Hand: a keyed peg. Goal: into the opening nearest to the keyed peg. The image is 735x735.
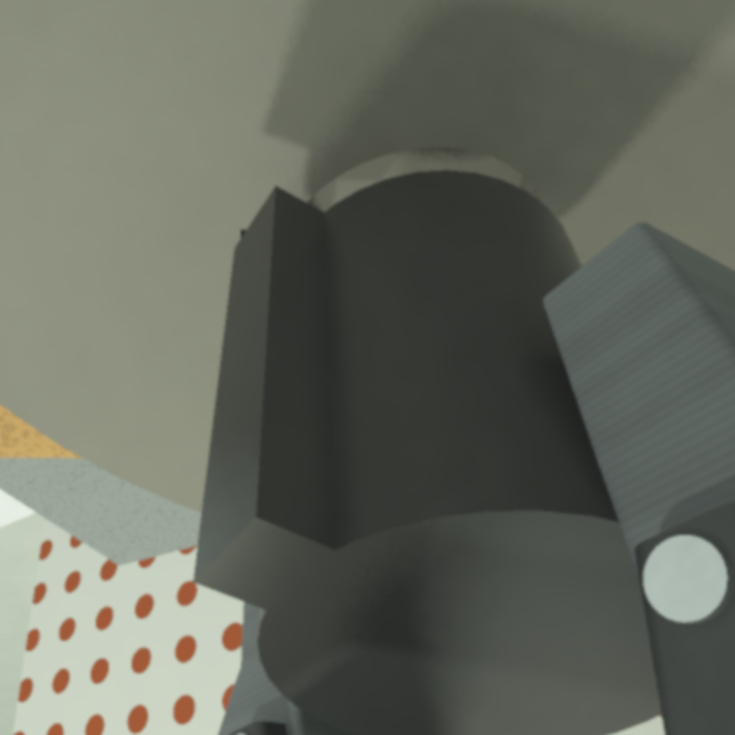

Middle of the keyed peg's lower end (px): (420, 307)
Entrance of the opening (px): (408, 258)
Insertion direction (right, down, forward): [0.01, -0.81, 0.59]
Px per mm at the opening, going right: 7.5
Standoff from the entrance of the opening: 15.0 mm
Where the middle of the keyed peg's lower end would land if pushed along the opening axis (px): (403, 224)
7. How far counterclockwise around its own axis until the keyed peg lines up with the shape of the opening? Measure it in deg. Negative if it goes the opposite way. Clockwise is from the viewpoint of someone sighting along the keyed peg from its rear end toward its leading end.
27
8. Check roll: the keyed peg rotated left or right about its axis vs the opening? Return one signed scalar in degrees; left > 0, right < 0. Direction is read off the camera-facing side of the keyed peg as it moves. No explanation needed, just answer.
-27
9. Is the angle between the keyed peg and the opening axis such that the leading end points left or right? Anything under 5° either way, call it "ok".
ok
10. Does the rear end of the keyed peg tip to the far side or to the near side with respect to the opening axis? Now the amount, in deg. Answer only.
Near side, 11°
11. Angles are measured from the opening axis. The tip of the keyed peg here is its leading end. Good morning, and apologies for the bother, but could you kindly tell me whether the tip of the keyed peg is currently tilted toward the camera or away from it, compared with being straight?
Away
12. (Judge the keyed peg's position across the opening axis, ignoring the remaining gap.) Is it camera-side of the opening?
Yes.
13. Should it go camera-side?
No.
